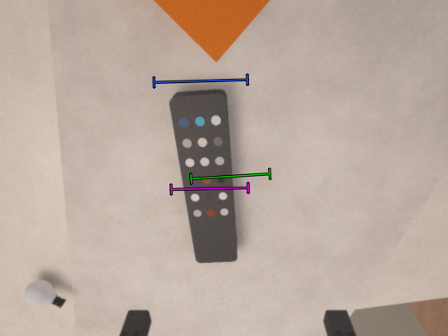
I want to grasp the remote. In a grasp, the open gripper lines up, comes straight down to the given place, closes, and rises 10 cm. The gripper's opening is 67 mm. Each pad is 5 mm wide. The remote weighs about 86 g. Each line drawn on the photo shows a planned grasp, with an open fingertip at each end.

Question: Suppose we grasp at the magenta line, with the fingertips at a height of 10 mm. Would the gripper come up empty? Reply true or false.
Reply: false
